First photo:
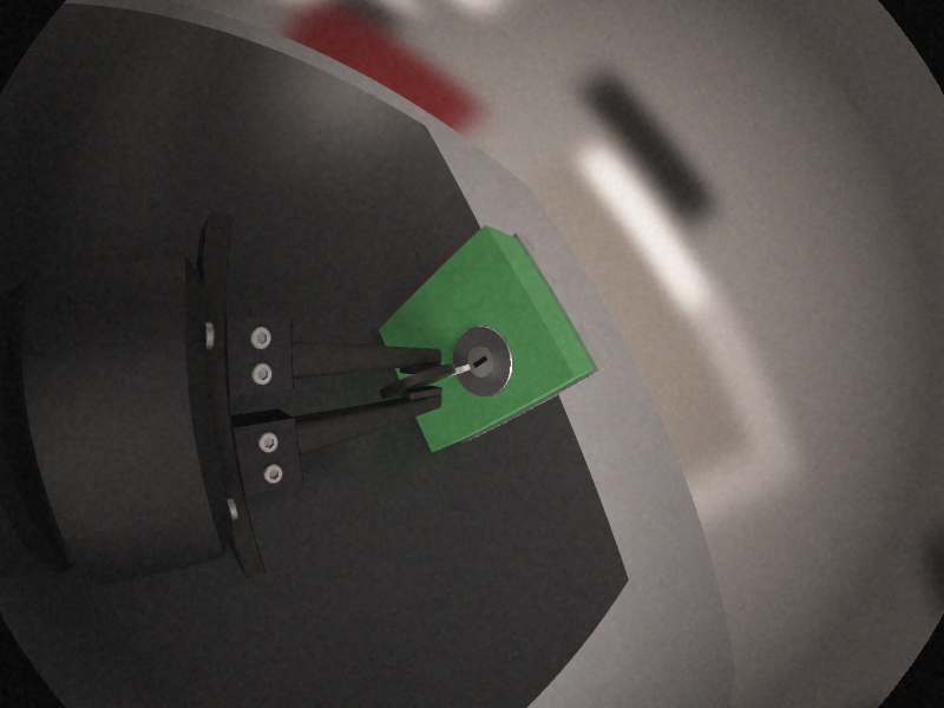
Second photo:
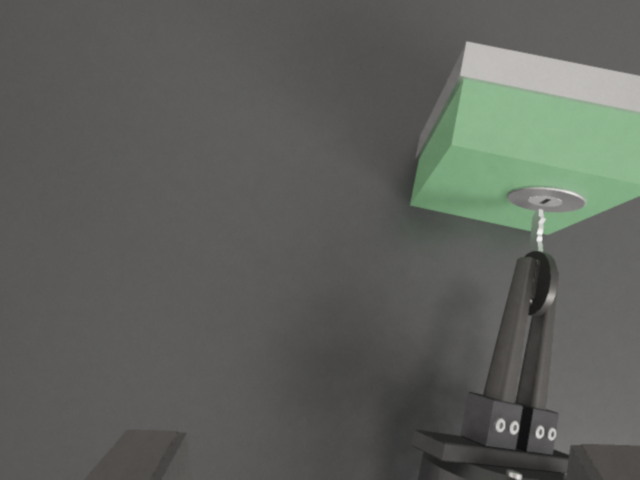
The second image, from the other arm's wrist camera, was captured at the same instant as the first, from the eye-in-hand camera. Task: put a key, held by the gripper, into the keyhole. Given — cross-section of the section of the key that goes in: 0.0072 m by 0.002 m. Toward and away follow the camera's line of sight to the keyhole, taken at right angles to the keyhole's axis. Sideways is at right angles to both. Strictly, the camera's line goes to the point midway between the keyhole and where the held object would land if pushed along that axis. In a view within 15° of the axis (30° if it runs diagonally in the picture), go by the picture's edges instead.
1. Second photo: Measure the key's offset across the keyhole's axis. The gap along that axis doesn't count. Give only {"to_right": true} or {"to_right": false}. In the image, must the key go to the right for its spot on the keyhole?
{"to_right": true}
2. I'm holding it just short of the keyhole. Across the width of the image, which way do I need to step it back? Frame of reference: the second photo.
To the right.
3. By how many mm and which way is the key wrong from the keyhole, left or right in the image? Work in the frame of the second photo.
1.7 mm left
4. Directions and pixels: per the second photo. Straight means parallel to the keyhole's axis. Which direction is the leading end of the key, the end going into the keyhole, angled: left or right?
left
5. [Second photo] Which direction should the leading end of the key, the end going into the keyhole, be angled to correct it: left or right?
right
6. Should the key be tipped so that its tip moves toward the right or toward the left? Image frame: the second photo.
Its tip should move toward the right.
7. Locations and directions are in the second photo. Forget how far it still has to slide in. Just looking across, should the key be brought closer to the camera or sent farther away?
closer
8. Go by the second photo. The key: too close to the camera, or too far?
Too far
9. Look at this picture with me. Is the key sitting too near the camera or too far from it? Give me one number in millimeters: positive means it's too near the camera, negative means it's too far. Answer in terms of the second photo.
-4.1 mm
